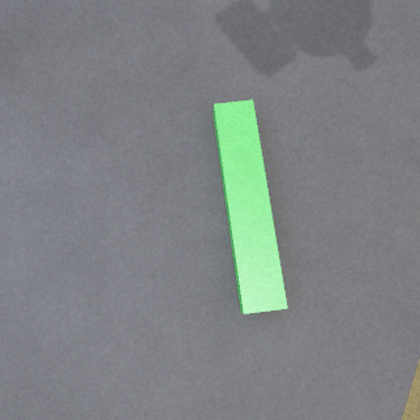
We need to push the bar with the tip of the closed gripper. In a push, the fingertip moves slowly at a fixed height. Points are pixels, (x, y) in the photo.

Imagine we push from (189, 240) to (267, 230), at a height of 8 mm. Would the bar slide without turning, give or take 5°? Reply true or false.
false
